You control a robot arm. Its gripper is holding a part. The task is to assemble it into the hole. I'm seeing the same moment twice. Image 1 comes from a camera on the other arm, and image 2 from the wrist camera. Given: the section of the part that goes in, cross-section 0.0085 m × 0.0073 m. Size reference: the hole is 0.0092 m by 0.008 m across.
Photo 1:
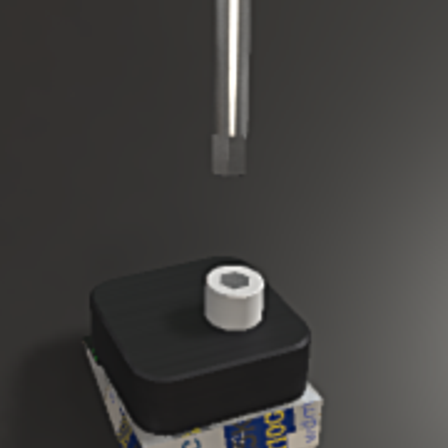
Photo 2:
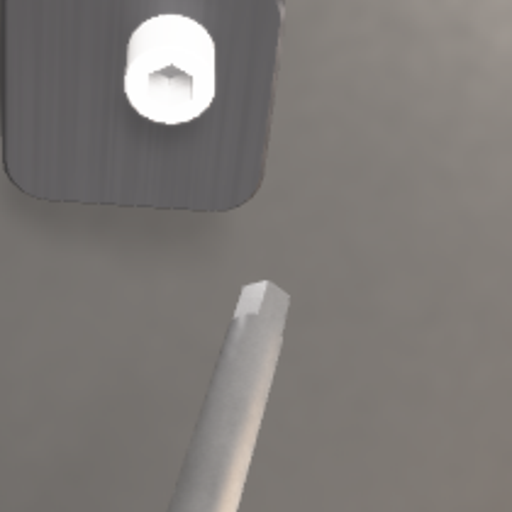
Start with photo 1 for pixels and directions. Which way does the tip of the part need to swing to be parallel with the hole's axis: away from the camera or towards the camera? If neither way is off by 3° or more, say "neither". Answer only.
away
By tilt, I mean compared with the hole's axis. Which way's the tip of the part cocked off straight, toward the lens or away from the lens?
Toward
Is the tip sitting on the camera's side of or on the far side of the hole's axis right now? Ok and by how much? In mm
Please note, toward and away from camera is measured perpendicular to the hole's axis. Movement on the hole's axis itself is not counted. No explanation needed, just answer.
camera's side, 20 mm
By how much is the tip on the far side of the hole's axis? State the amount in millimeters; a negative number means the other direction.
-20
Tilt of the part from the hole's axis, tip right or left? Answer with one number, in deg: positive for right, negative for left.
1
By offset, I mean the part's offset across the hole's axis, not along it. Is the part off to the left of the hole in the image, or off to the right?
It's off to the left.
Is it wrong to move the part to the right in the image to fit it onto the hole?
No
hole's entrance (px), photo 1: [234, 280]
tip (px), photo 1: [229, 173]
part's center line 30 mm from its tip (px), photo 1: [230, 46]
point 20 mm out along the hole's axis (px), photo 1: [236, 217]
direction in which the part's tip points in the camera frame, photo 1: [0.03, 0.97, 0.23]
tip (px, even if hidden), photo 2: [265, 300]
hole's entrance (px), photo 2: [170, 86]
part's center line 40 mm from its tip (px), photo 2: [215, 466]
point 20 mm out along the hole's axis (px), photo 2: [168, 151]
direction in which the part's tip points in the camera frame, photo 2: [0.19, -0.53, 0.83]
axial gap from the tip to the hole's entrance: 43 mm
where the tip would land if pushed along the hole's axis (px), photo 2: [255, 146]
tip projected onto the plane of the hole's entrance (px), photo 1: [224, 321]
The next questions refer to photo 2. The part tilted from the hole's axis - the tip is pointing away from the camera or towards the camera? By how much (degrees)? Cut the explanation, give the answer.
away, 7°
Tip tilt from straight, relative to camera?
7° away from the camera.
